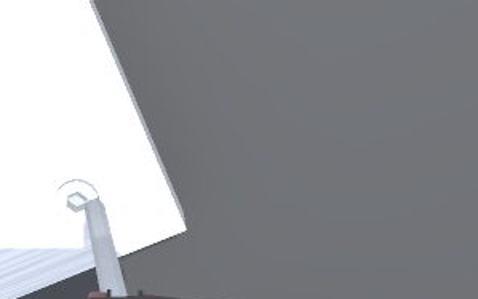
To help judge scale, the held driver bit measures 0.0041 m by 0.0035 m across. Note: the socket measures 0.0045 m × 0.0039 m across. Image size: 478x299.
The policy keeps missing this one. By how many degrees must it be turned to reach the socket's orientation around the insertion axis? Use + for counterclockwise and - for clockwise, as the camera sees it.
8°
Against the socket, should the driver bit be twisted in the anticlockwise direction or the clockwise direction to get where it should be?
anticlockwise
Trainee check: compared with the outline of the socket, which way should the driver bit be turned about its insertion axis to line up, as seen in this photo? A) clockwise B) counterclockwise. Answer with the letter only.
B
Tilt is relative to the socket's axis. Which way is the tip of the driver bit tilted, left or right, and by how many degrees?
Left, 7 degrees
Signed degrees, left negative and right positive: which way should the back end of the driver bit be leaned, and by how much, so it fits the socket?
-7°
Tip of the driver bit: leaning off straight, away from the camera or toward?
Toward
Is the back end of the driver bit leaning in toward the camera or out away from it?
away
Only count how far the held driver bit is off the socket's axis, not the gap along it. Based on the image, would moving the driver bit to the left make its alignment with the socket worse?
No
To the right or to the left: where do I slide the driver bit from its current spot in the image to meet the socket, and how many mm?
To the left, 3.6 mm
